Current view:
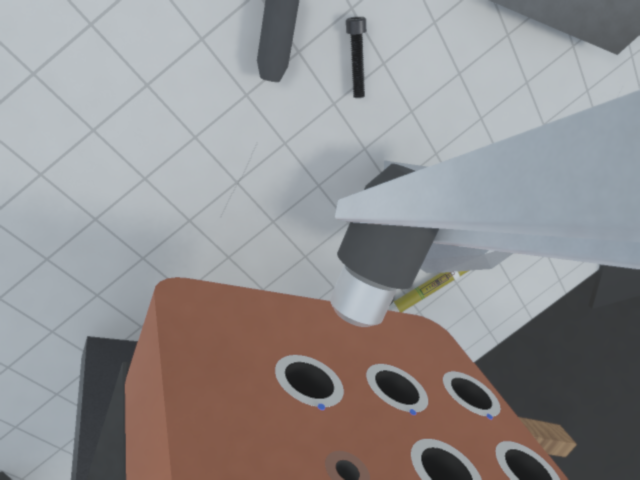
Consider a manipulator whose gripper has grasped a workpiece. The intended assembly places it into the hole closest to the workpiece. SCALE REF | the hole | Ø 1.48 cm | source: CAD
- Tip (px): [352, 315]
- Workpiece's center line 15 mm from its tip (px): [376, 264]
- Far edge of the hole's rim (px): [316, 366]
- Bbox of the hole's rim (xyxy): [284, 361, 334, 399]
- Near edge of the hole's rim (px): [302, 394]
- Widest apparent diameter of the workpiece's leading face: 40 px
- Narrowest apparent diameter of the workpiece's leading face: 15 px
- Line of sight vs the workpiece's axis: 67°
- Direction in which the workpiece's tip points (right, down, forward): [-0.36, 0.88, 0.29]
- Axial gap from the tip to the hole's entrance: 2.46 cm
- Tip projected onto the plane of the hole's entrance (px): [317, 387]
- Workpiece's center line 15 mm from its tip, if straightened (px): [377, 266]
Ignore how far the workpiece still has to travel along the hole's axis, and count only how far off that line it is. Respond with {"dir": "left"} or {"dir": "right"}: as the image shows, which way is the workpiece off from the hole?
{"dir": "right"}
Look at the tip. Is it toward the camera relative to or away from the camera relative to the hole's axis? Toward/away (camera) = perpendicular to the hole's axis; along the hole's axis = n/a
Toward
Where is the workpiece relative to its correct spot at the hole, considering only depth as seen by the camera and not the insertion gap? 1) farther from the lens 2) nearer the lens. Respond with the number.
2
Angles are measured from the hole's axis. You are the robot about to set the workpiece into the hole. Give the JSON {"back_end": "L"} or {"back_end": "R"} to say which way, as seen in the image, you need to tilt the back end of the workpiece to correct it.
{"back_end": "R"}
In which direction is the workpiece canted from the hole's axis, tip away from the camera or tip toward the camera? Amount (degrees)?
4° toward
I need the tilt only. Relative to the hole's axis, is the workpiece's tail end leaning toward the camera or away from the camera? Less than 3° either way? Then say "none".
Away
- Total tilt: 5°
